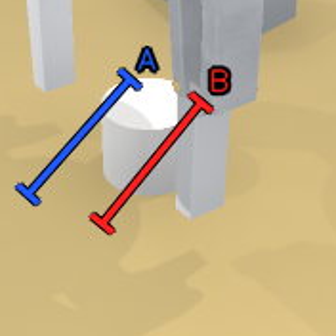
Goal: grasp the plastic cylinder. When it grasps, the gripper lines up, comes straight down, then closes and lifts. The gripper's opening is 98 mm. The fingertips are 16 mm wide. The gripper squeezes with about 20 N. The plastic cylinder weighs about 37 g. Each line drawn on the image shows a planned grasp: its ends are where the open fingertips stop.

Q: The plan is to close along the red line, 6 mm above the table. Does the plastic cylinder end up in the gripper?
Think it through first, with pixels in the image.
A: Open fingertips: (102, 223) and (201, 102)
Way in: clear.
The fingers overlap it by 28 mm from their tips.
Width at the pads: 39 mm
Once gripped, the pads press on it head-on.
Weight: about 37 g
Center of mass: (148, 136), 3 mm horizontally from the middle of where it's gripped
The pads can hold that.
Answer: Yes.
